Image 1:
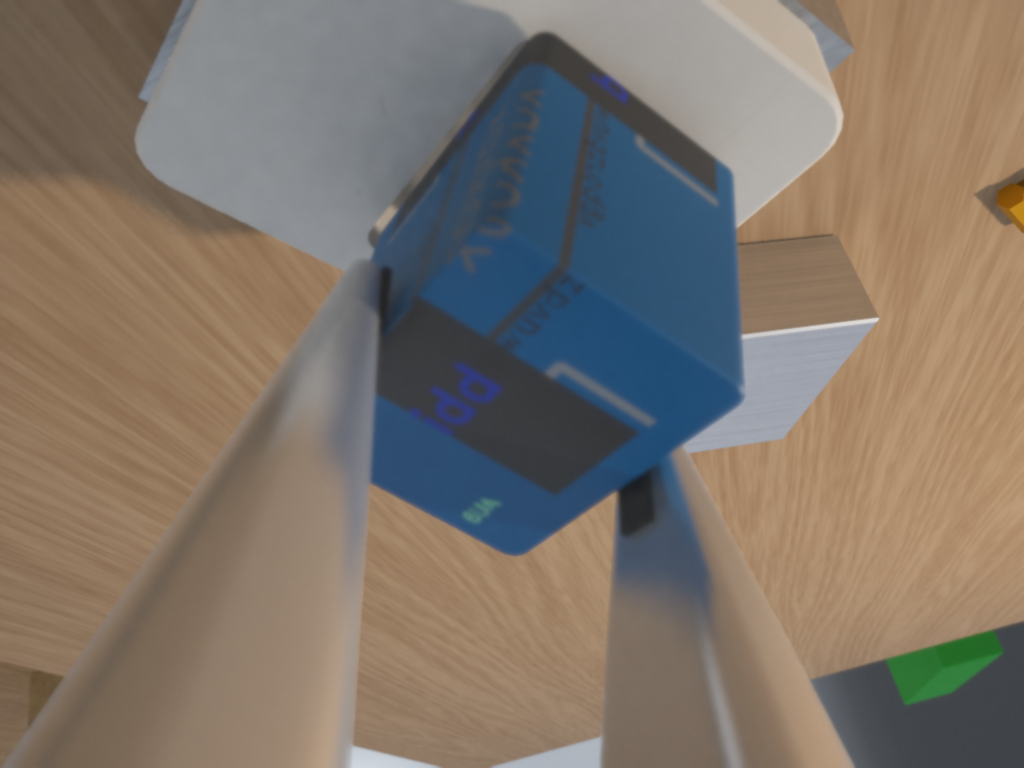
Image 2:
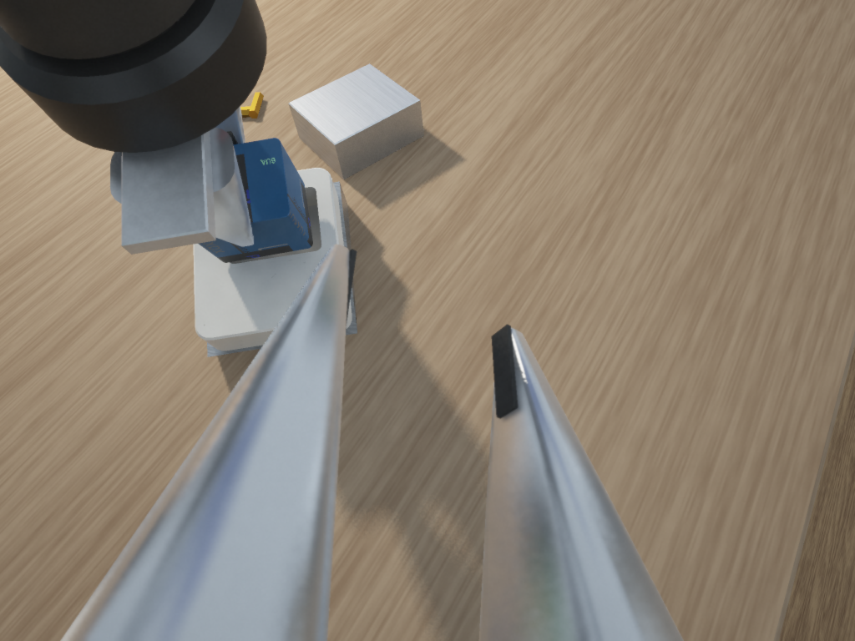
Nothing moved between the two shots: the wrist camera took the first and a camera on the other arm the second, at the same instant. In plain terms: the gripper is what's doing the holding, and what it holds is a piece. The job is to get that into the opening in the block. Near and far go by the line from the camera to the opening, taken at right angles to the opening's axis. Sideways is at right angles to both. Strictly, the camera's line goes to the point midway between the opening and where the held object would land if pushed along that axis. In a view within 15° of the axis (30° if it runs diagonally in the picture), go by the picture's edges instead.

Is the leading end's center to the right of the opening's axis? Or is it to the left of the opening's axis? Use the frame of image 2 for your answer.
Left

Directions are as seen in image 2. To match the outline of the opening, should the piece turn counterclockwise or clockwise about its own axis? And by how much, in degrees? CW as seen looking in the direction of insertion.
Clockwise, 1.0°

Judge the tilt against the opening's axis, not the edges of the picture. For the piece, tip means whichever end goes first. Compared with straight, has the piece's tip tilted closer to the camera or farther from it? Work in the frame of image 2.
Farther from the camera.

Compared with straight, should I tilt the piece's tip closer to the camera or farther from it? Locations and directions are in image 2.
Closer to the camera.
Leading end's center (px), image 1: (547, 210)
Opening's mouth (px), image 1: (533, 205)
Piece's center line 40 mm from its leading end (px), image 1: (505, 417)
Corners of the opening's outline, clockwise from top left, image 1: (527, 30), (723, 164), (538, 332), (360, 242)
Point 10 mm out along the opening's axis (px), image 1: (533, 252)
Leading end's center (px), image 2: (263, 221)
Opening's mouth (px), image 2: (272, 224)
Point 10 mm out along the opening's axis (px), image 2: (266, 213)
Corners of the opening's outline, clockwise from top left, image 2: (225, 199), (315, 185), (322, 250), (228, 264)
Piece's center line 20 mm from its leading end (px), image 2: (248, 204)
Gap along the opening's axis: 4.3 mm
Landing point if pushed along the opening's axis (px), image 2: (266, 225)
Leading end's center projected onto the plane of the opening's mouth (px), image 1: (546, 190)

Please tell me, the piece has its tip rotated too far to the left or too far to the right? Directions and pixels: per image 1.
Too far to the right.

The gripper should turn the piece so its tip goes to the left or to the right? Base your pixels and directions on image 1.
So the tip goes to the left.

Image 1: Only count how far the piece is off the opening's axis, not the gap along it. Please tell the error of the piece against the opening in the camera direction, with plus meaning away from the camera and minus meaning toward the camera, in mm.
-2.6 mm

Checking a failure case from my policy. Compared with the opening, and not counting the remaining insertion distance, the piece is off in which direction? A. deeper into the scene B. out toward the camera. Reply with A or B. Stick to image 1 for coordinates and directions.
B
